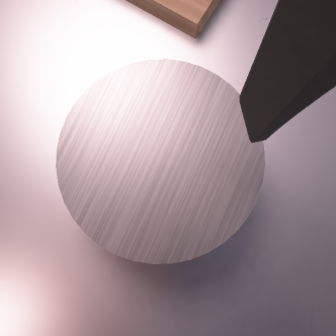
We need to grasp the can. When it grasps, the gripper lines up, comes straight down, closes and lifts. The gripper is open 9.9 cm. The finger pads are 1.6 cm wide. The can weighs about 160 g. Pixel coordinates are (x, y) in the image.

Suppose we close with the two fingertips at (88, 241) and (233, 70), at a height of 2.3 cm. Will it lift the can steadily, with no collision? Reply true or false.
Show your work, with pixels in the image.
Way in: clear.
The fingers overlap it by 1.2 cm from their tips.
Width at the pads: 8.4 cm
Once gripped, the pads press on it head-on.
Weight: about 160 g
Center of mass: (162, 164), 0.2 cm horizontally from the middle of where it's gripped
The pads can hold that.
Answer: true
